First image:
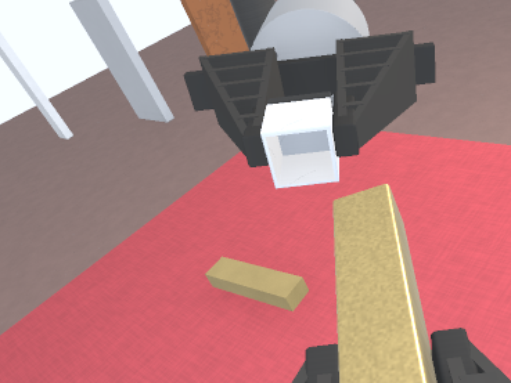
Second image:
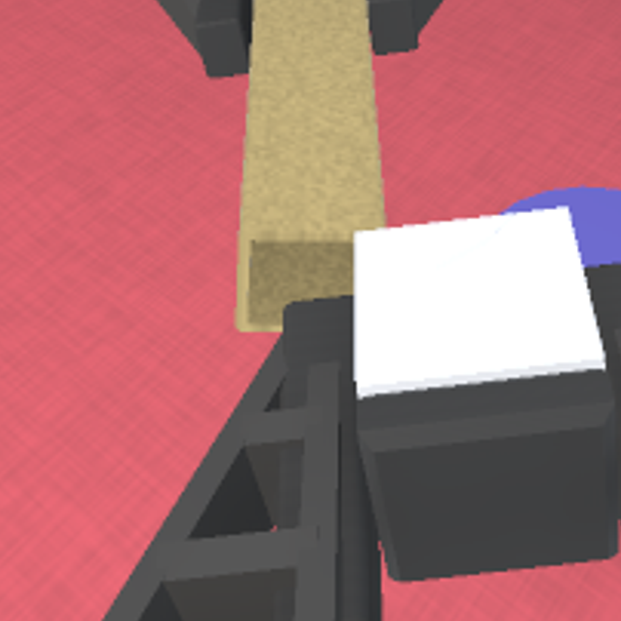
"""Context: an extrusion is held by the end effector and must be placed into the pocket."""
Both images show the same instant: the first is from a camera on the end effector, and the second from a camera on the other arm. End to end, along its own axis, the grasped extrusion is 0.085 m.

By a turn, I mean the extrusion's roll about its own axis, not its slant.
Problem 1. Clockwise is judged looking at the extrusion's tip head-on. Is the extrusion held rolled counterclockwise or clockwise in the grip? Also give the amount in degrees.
13 deg clockwise
